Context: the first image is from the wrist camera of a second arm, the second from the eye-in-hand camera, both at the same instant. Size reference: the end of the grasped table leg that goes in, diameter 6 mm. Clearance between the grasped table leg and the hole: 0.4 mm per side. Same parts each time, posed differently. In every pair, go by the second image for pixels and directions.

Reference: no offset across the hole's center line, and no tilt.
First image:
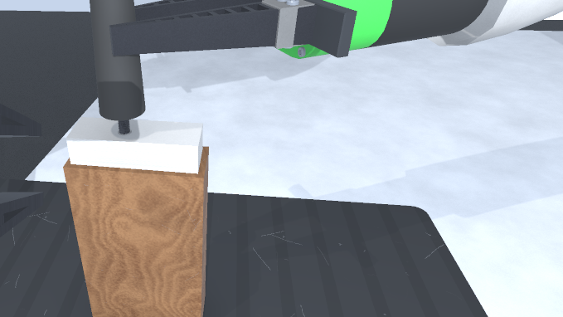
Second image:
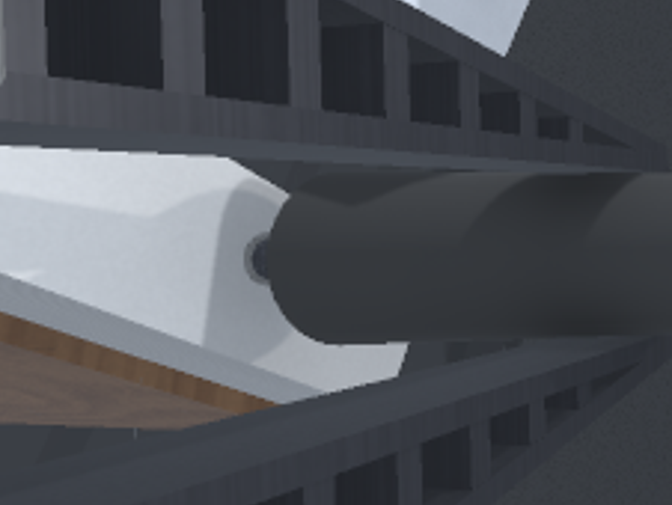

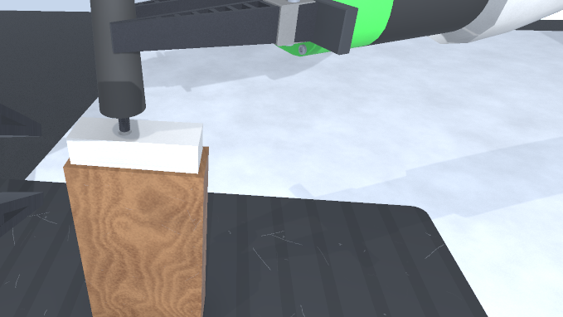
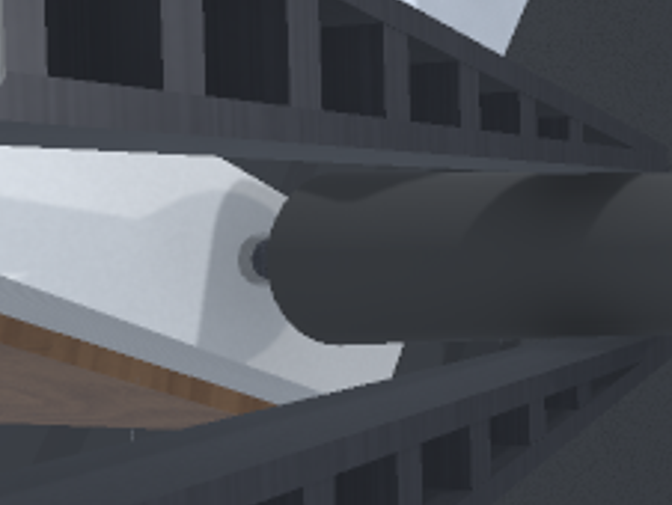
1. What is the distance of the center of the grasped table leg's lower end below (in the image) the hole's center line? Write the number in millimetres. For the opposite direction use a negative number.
0
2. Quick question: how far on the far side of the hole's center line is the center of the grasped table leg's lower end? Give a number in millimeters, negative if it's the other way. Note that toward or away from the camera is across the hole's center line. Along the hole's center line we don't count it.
0

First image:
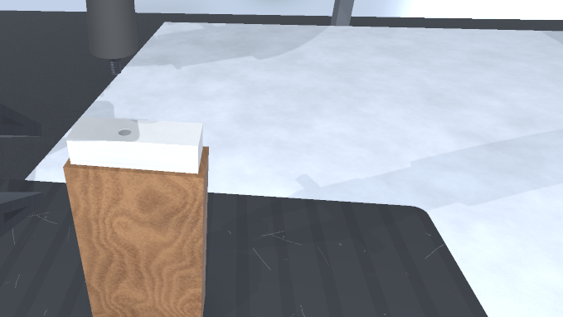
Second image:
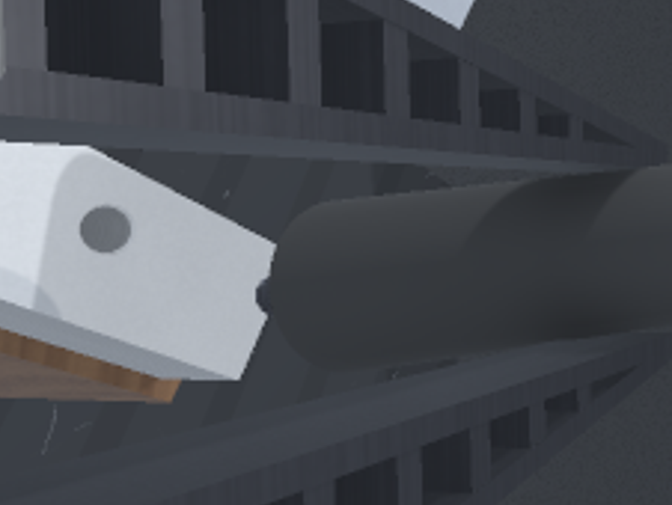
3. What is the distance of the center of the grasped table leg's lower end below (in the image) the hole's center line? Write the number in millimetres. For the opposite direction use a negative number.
+10

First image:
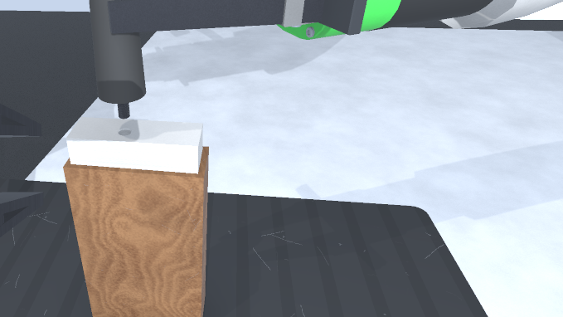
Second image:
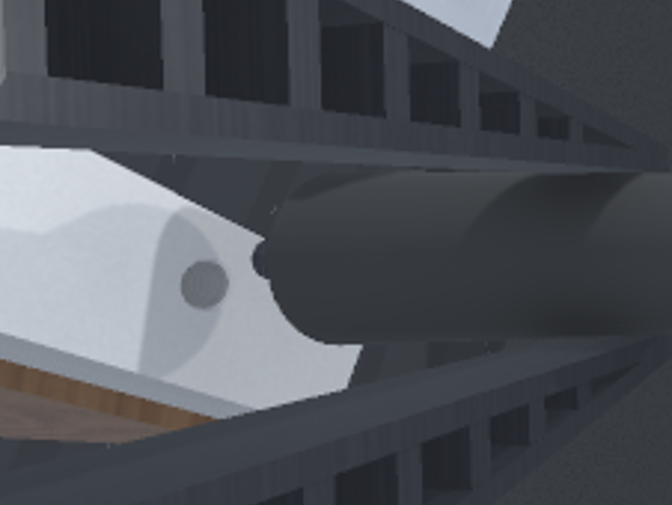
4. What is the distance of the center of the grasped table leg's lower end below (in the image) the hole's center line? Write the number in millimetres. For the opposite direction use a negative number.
-4
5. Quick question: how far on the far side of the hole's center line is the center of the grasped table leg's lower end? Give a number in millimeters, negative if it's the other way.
0

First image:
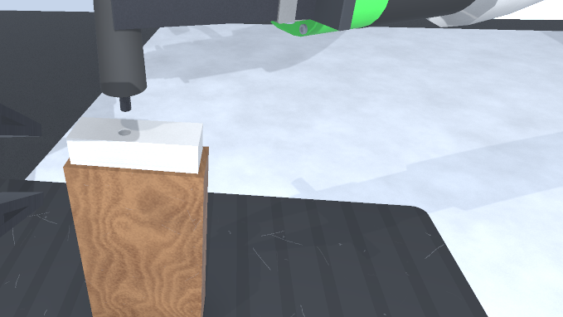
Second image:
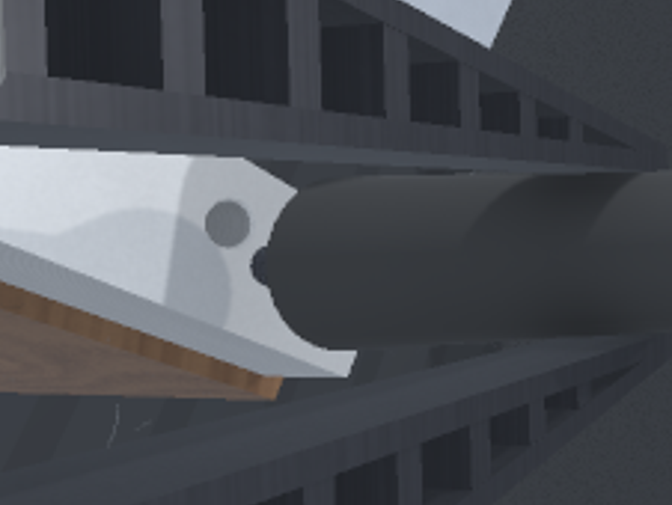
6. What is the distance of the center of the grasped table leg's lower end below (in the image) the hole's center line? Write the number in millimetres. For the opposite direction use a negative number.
+6
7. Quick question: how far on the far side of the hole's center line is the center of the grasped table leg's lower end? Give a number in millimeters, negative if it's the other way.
-3

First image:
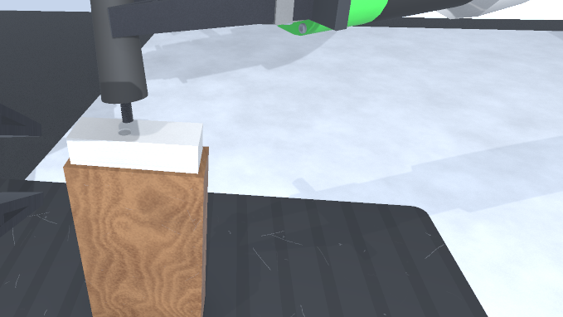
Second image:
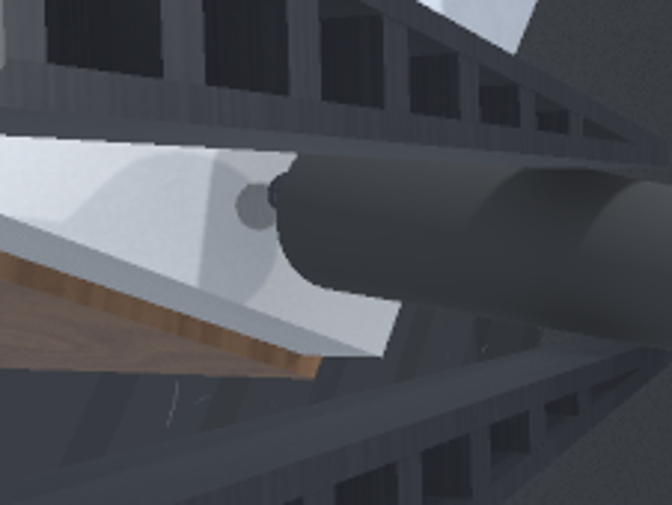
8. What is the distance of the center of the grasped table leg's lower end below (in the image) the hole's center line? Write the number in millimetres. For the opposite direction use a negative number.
-2
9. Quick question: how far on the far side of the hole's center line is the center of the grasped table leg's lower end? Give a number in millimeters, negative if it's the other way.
-2
